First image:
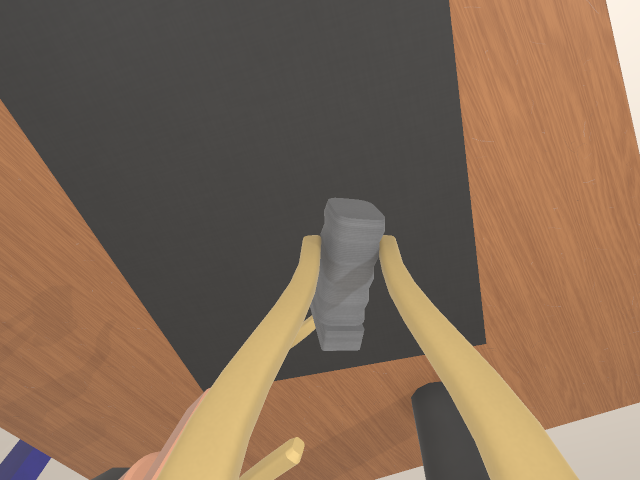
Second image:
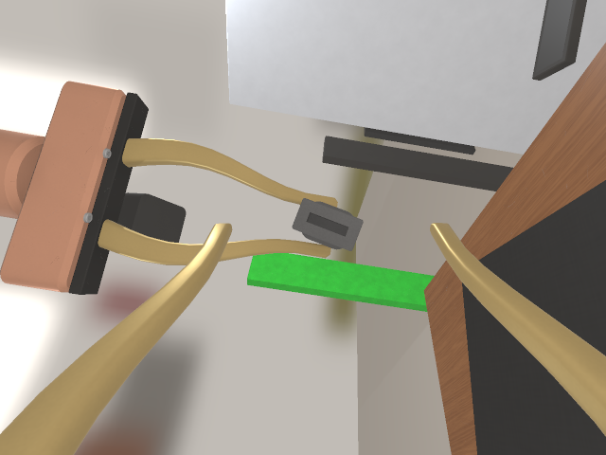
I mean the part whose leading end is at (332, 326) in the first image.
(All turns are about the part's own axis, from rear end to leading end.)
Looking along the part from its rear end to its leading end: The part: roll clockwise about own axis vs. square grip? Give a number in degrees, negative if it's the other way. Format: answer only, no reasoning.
-13
